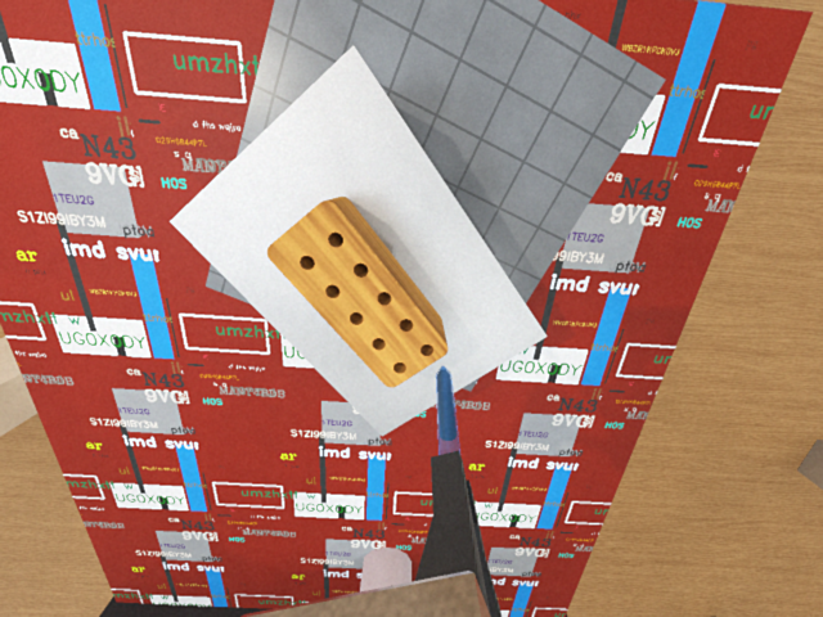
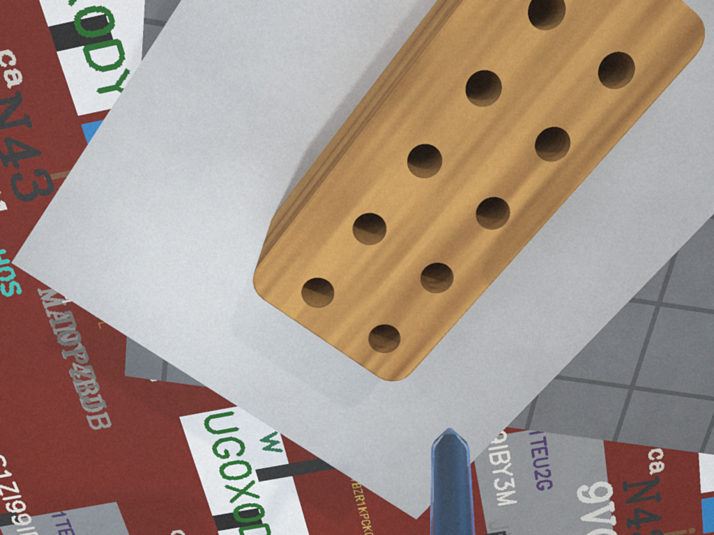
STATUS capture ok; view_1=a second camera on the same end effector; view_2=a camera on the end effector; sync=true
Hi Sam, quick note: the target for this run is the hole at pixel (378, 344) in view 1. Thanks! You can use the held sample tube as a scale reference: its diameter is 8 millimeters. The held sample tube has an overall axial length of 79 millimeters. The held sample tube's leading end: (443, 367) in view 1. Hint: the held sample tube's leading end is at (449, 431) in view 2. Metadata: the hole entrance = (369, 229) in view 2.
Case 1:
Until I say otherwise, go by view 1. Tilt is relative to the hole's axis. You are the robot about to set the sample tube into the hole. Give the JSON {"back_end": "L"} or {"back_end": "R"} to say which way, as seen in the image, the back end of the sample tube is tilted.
{"back_end": "L"}
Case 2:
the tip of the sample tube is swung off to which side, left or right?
right
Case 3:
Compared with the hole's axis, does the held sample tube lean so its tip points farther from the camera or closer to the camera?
Closer
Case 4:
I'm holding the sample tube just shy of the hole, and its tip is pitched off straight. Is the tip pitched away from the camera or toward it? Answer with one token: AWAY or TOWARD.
TOWARD
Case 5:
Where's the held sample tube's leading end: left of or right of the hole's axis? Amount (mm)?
Right, 36.5 mm
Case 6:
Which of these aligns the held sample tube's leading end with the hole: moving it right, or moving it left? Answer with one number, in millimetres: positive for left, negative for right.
36.5
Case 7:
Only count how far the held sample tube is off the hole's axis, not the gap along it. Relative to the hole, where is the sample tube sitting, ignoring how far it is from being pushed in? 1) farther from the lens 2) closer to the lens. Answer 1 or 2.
2
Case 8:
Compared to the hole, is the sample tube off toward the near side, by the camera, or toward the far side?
Toward the near side, 8.2 mm.
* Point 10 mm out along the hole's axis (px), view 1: (377, 351)
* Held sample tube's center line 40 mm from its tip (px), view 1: (447, 427)
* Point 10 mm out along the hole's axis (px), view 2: (370, 242)
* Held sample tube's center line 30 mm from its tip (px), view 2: (452, 521)
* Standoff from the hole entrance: 39.4 mm
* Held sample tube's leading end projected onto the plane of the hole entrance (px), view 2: (433, 348)
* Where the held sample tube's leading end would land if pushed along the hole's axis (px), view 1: (437, 333)
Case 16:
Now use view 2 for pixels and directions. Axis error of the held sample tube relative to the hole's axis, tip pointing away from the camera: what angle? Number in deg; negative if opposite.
2
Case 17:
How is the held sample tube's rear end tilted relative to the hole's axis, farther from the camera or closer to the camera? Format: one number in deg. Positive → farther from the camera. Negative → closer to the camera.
-2
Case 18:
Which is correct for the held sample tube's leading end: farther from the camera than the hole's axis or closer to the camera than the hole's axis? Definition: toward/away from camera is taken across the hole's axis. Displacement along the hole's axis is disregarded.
Farther
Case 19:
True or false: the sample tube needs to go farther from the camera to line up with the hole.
False
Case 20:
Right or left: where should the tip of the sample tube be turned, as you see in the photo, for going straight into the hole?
left
